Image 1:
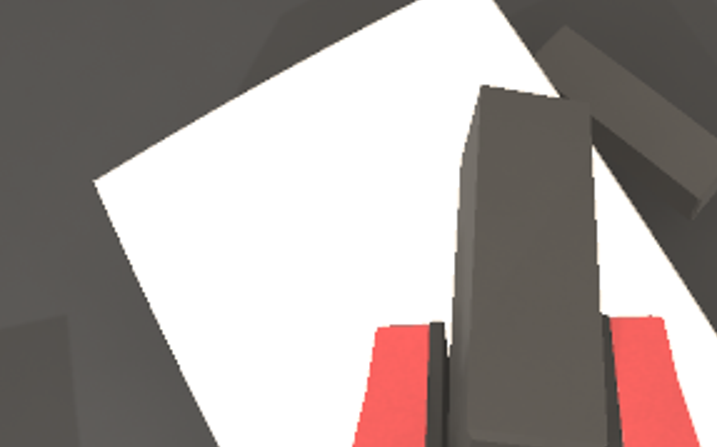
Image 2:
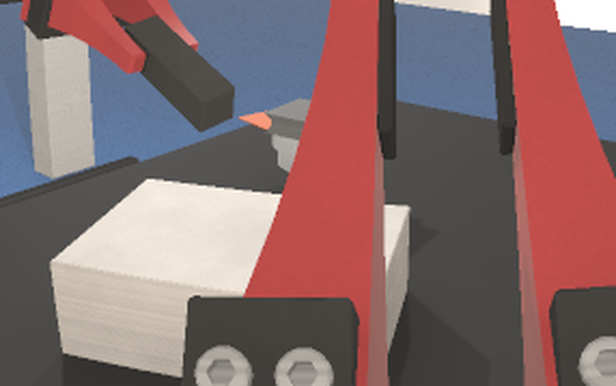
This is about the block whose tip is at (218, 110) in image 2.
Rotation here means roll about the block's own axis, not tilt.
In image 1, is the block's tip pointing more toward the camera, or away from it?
away
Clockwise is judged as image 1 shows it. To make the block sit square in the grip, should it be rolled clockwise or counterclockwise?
counterclockwise
